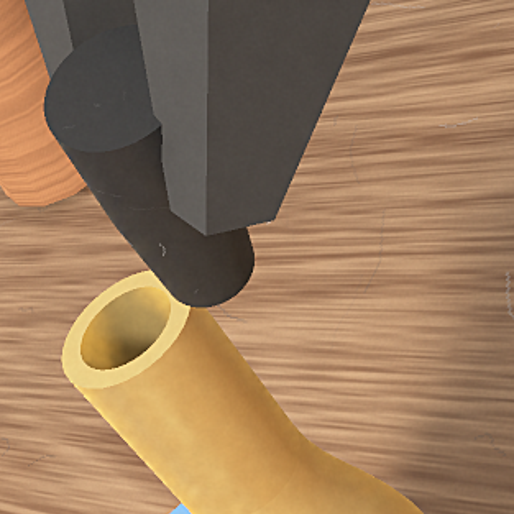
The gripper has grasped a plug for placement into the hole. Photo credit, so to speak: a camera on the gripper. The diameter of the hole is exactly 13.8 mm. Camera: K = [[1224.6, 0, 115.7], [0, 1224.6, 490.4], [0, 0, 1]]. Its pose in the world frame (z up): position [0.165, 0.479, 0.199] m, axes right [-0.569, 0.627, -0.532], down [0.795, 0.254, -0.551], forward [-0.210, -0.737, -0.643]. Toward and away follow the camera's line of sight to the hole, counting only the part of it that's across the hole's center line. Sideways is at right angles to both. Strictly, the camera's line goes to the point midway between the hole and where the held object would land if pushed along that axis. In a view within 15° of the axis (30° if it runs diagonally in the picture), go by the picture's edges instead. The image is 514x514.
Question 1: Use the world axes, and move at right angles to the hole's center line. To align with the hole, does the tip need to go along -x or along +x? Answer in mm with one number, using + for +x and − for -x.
3.7
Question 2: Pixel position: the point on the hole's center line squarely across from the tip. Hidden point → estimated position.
(76, 269)
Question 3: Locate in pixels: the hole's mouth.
(124, 327)
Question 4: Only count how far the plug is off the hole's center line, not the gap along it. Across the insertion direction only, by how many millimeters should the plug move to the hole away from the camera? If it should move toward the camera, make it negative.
+17.3 mm
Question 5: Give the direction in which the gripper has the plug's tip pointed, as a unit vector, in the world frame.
[-0.08, -0.33, -0.94]
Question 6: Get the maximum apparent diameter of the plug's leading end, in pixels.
95 px
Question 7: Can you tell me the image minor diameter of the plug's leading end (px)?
75 px
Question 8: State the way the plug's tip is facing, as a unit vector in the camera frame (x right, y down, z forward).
[0.34, 0.37, 0.86]
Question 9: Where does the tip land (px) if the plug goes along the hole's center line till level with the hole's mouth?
(255, 331)
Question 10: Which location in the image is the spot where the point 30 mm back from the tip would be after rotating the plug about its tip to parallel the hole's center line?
(57, 56)
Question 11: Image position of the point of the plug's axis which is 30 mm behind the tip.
(116, 90)
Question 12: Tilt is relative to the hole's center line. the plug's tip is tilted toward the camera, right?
no
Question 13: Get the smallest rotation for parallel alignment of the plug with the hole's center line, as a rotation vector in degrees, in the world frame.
[19, -5, 0]
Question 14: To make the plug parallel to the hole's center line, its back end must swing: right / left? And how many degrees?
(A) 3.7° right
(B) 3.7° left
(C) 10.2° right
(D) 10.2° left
B
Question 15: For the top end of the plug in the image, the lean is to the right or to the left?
right
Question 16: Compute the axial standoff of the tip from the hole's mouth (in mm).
11.3 mm
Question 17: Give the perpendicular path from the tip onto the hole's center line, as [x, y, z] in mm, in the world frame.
[3.7, -20.9, 0.0]
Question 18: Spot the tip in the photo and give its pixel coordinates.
(209, 266)
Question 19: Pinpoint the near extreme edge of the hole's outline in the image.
(142, 353)
